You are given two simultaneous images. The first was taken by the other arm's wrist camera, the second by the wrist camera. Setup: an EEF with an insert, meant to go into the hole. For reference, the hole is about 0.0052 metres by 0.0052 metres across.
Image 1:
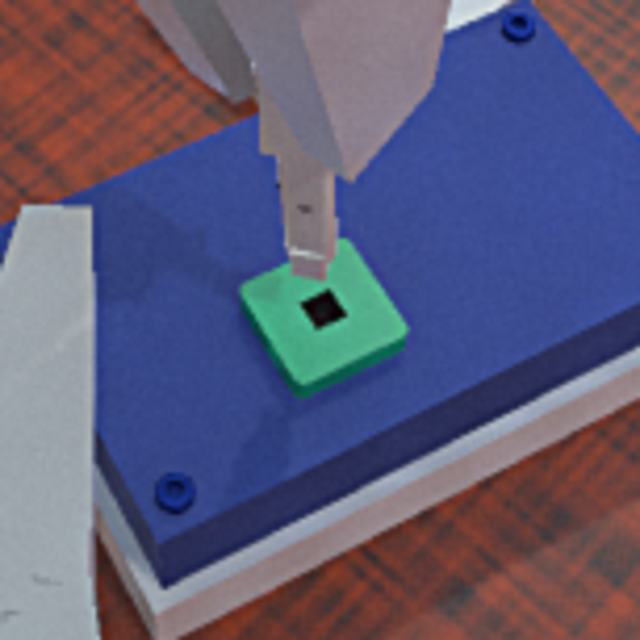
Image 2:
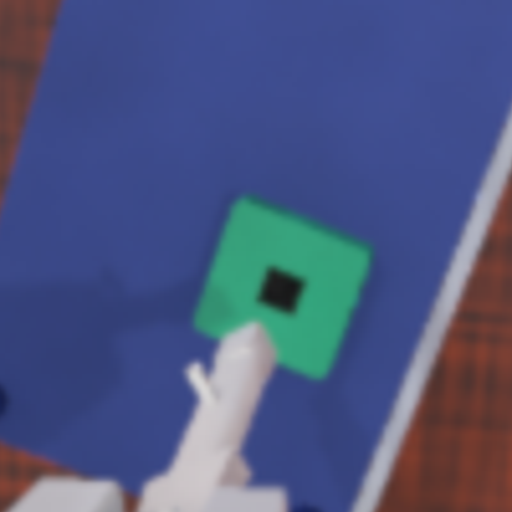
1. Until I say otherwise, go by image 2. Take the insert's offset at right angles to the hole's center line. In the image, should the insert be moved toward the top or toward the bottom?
Top
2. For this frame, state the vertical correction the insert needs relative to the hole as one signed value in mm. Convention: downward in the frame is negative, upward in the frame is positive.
+3.1 mm
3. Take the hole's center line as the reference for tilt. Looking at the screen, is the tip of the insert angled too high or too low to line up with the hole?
Too high
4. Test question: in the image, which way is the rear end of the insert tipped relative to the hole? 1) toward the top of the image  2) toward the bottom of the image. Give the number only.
2
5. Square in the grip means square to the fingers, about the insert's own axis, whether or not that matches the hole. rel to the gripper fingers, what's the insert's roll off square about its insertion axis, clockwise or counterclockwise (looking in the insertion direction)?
counterclockwise
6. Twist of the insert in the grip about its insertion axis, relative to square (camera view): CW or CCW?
CCW
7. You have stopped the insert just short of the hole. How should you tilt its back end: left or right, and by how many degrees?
Left, 2.0°
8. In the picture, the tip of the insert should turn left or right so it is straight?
right
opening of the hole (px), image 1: (323, 309)
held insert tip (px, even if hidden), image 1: (312, 266)
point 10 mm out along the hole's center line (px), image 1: (326, 275)
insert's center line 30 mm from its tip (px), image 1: (306, 175)
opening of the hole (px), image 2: (281, 291)
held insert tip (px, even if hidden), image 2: (252, 341)
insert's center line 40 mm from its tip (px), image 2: (194, 488)
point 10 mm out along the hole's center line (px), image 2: (266, 307)
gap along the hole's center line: 16.0 mm
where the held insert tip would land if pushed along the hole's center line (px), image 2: (277, 313)
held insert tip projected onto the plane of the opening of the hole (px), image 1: (307, 320)
